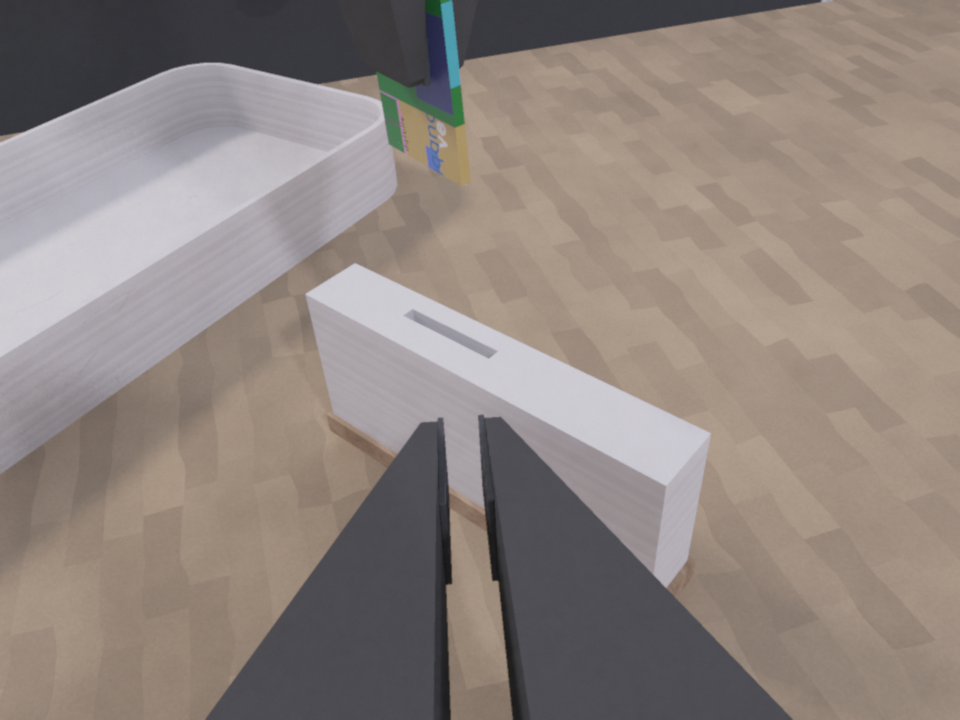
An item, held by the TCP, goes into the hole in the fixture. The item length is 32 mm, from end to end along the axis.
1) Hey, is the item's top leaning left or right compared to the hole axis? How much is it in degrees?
Left, 2°
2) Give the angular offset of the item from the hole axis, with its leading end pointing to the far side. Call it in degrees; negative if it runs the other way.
0
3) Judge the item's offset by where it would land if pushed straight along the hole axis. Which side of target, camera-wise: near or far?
Far.
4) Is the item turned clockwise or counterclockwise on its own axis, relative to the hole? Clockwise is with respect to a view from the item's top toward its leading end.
Clockwise
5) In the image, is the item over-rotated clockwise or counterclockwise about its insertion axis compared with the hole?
clockwise
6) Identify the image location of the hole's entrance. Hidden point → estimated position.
(449, 332)
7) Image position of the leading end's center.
(428, 163)
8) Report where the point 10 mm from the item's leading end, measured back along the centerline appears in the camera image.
(420, 112)
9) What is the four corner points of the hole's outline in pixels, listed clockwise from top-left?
(402, 315), (412, 308), (498, 351), (488, 358)
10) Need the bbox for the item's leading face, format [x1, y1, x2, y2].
[388, 141, 471, 187]
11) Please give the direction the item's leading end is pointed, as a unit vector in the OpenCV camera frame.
[0.09, 0.75, 0.65]
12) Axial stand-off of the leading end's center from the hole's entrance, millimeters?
39 mm
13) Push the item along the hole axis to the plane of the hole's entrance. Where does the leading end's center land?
(444, 327)
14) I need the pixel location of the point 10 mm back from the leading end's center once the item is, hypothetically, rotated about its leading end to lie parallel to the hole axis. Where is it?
(422, 112)
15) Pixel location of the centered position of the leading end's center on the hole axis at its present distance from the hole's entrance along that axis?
(432, 167)
